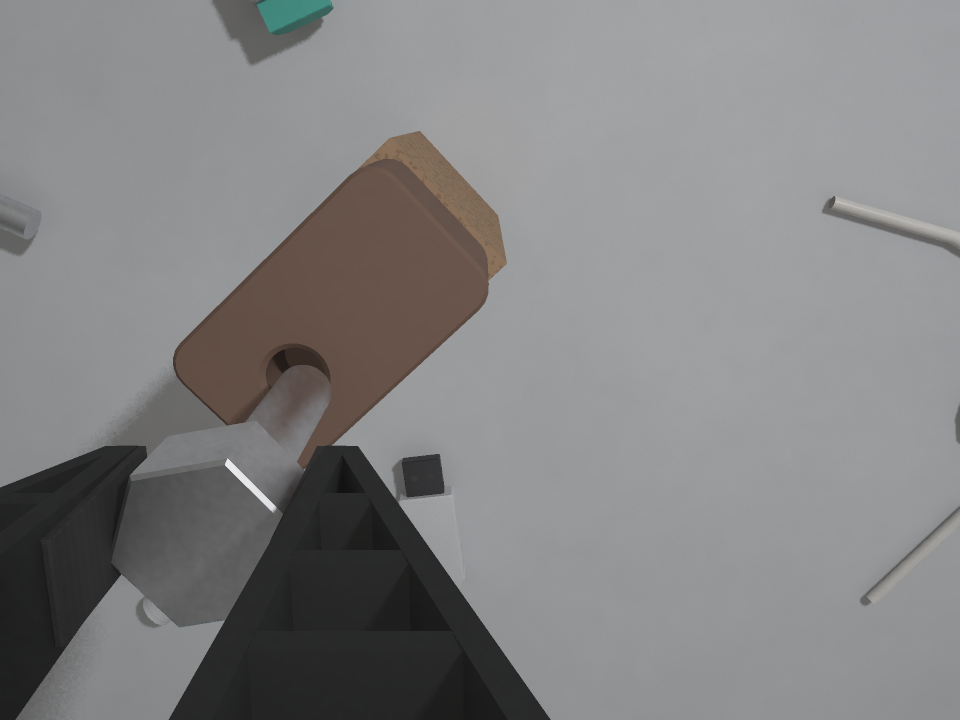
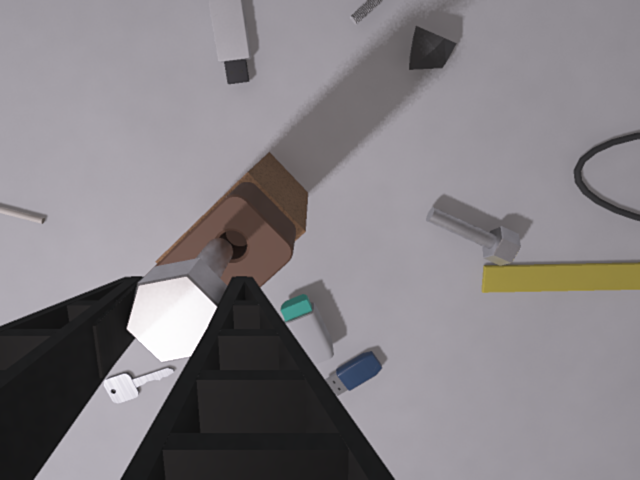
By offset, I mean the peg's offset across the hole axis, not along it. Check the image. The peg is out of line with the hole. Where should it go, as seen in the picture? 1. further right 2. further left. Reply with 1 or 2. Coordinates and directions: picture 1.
2

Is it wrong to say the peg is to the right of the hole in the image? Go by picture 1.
No
